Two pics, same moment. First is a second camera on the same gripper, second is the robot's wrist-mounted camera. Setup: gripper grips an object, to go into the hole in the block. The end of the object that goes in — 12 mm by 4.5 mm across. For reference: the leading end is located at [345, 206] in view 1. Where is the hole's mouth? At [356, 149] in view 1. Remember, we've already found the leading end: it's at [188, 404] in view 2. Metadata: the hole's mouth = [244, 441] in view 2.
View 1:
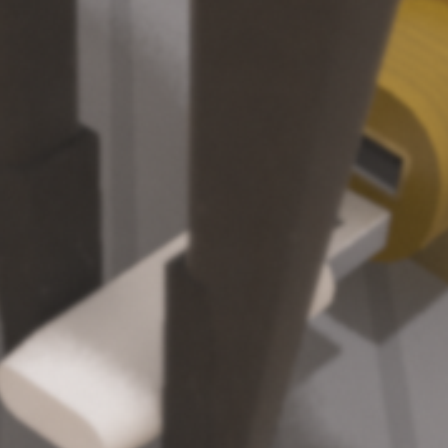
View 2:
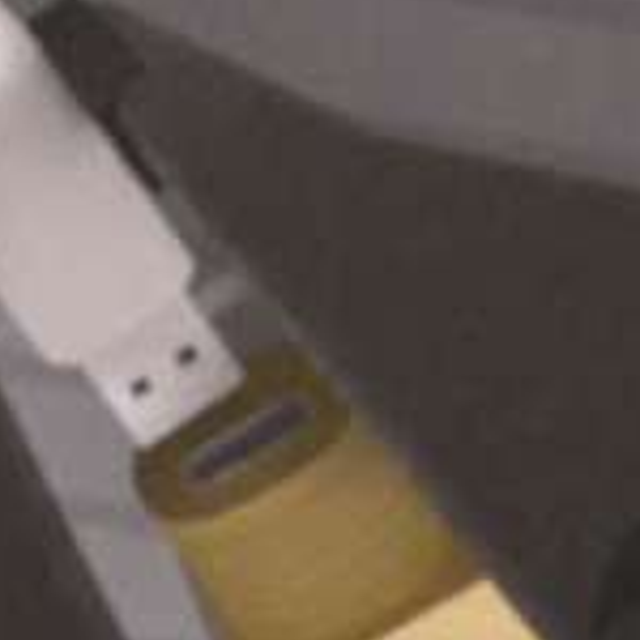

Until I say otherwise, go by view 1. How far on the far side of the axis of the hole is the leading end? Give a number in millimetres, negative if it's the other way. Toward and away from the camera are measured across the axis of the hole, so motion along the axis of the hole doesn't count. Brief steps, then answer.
View 1: leading end at [345, 206], hole at [356, 149]
View 2: leading end at [188, 404], hole at [244, 441]
Let g be the gap along the axis, d the offset away from view 1's camera, and s the offset downward in view 1
s ≈ 4.3 mm
In view 1 it looks 4.1 mm out along the axis: 0.71 g + 0.7 d - 0.01 s = 4.1
In view 2 it looks -2.2 mm across the axis (right is positive): 0.64 d - 0.77 s = -2.2
Solving: g = 4.1 mm, d = 1.7 mm
Answer: 1.7
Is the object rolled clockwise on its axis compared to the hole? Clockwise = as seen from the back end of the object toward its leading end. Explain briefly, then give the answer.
Across its leading end, its midline runs from [303, 183] to [388, 229]
Matched to the hole, that would run from [303, 179] to [387, 233]
So it's rolled about 5° counterclockwise
Answer: no
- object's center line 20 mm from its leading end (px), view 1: [225, 291]
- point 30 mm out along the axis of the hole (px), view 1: [172, 276]
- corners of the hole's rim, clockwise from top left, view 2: [182, 461], [294, 394], [308, 420], [194, 488]
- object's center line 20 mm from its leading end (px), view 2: [75, 250]
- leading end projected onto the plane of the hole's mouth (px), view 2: [210, 434]
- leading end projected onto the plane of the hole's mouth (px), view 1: [367, 190]
